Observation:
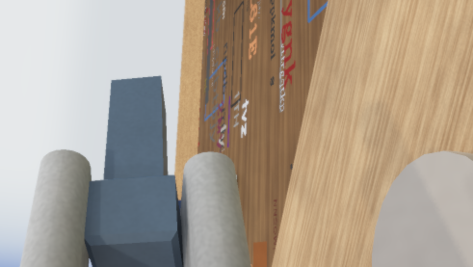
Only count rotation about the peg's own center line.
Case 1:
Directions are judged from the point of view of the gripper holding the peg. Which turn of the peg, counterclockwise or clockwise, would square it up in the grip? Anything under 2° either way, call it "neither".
Clockwise
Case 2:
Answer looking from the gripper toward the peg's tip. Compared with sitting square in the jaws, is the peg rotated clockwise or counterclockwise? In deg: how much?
Counterclockwise, 8°
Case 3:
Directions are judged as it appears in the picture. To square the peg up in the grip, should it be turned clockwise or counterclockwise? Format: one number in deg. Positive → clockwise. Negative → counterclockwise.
8
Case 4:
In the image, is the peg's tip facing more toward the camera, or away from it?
Away
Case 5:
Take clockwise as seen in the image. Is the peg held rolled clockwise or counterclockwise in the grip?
Counterclockwise
